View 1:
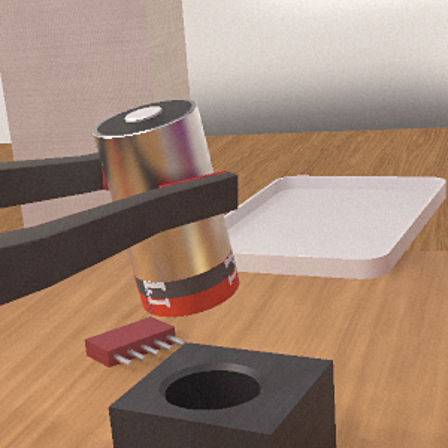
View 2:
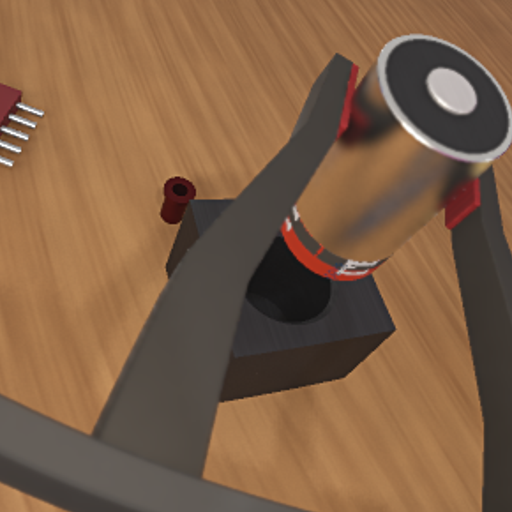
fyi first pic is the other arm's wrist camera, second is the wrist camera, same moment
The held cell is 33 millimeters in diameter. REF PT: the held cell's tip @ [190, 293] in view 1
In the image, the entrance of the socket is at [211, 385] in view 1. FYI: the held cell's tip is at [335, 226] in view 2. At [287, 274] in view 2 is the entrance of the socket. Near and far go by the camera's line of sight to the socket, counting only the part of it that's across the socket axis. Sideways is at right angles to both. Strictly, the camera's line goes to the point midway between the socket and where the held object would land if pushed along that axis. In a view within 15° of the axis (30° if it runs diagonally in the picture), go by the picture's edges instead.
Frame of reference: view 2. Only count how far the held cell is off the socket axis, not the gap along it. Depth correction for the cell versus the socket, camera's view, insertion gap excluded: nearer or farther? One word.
farther

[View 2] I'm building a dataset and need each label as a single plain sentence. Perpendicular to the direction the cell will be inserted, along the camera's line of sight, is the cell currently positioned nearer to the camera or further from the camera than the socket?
It is positioned nearer to the camera.
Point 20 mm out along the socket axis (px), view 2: [310, 240]
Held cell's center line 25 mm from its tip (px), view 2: [374, 181]
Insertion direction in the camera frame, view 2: [-0.46, 0.62, 0.63]
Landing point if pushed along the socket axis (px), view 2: [289, 291]
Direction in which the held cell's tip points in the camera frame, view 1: [0.26, 0.87, 0.41]
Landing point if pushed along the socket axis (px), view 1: [200, 392]

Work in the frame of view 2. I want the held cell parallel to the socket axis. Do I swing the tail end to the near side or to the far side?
Far side

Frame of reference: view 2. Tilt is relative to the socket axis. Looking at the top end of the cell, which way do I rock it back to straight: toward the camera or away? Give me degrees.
Away from the camera, 10°
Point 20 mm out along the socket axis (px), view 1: [207, 332]
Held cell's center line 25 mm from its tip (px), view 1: [172, 224]

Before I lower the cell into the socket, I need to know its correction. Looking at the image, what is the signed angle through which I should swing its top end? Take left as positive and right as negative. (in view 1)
-9°

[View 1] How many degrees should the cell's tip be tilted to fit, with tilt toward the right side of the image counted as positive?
-9°
